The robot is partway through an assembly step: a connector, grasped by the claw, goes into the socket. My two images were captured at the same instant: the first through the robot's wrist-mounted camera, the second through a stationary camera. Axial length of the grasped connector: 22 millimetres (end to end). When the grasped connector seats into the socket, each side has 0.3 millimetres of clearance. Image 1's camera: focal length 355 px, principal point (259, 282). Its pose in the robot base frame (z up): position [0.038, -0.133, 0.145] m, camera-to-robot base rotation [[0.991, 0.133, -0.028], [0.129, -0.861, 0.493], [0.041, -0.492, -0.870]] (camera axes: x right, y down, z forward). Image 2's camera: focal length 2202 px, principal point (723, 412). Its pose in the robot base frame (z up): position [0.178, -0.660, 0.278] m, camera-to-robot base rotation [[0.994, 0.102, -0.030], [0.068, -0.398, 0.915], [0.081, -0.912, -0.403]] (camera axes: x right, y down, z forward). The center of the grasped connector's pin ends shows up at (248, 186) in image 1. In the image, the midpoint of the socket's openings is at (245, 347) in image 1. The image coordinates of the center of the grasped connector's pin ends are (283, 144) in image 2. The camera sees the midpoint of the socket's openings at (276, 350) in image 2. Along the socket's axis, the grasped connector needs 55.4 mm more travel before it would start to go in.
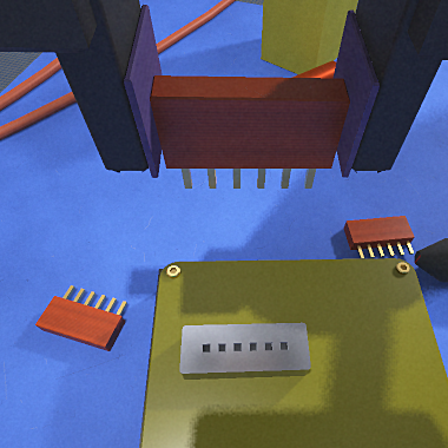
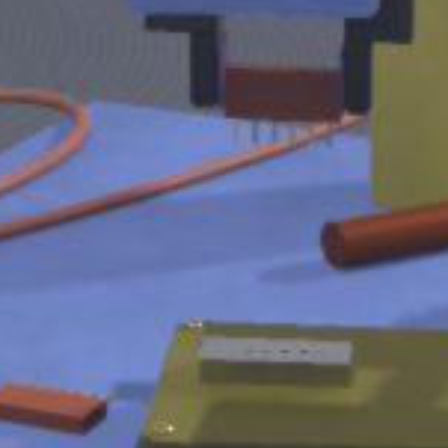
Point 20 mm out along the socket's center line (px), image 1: (245, 322)
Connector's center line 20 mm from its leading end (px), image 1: (250, 97)
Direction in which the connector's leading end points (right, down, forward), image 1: [-0.04, 0.49, 0.87]
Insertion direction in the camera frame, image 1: [-0.04, 0.49, 0.87]
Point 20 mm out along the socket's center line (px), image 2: (276, 283)
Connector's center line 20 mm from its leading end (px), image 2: (283, 74)
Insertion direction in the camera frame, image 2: [-0.08, 0.91, 0.40]
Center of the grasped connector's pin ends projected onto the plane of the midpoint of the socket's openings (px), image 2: (283, 328)
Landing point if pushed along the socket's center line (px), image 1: (246, 301)
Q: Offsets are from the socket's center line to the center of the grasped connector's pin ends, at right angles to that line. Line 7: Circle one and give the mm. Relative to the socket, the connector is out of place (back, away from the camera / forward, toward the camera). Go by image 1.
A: Back, away from the camera, 16.5 mm
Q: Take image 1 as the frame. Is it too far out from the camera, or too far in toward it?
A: Too far out from the camera, 16.5 mm.
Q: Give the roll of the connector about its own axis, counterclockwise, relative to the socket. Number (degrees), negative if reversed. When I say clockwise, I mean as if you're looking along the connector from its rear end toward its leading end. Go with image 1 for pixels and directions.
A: 0
